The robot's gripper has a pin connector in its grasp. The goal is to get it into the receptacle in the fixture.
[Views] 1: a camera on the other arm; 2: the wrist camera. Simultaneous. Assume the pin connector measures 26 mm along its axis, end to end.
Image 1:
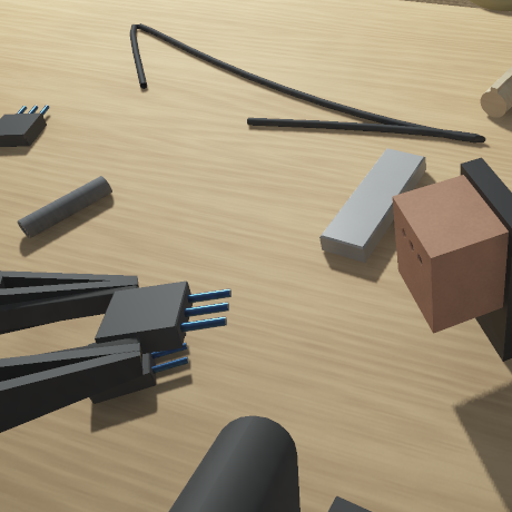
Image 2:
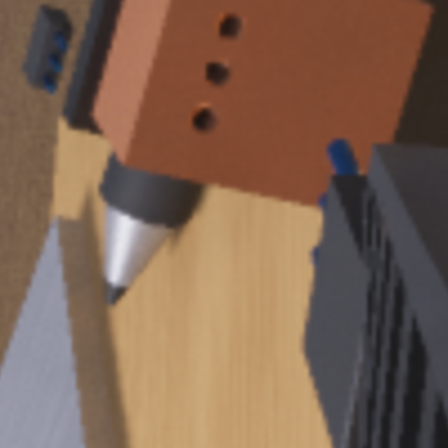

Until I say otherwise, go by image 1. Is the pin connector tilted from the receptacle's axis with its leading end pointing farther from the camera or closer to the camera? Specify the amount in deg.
9 degrees closer
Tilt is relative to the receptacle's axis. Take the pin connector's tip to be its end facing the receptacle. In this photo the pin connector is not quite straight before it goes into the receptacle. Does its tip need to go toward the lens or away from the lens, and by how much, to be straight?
Away from the lens, 9°
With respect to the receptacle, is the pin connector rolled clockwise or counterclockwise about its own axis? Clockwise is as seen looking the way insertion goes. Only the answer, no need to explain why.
counterclockwise
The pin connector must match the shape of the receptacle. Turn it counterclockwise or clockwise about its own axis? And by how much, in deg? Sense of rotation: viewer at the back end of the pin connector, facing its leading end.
12 degrees clockwise
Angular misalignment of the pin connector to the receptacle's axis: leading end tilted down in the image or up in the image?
down
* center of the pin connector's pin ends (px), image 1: [228, 306]
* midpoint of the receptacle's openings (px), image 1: [411, 245]
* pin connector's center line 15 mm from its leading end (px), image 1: [159, 316]
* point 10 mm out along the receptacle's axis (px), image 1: [373, 258]
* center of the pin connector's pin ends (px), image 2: [330, 201]
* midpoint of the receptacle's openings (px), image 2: [217, 73]
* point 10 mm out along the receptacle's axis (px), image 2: [238, 98]
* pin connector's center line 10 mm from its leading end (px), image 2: [353, 265]
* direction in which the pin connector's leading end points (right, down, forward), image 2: [-0.12, -0.48, 0.87]
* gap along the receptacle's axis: 45 mm
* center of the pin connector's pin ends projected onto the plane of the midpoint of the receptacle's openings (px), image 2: [217, 72]
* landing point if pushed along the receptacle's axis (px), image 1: [411, 245]
